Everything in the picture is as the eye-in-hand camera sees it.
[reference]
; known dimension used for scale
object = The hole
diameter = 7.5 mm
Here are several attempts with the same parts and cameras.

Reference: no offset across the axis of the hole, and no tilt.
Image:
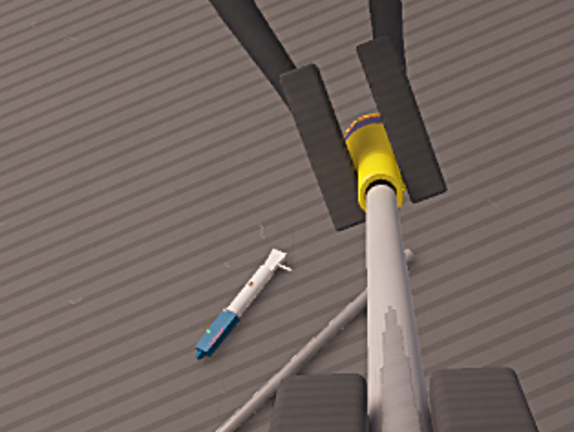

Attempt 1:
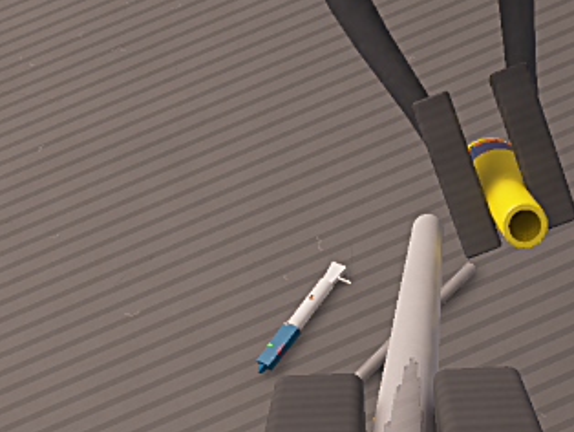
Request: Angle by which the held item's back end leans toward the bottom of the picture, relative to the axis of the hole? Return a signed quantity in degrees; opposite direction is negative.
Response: -3
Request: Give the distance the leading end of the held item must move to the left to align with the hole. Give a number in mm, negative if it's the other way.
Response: -22.0

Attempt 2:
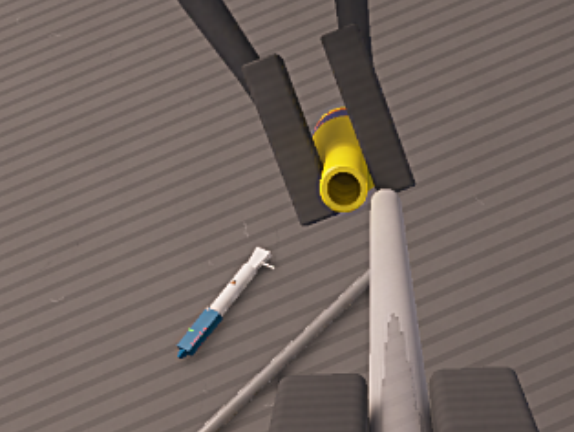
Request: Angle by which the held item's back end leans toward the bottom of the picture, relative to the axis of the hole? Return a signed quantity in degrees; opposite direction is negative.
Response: 0
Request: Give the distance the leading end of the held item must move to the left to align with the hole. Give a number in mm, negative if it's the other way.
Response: +9.2
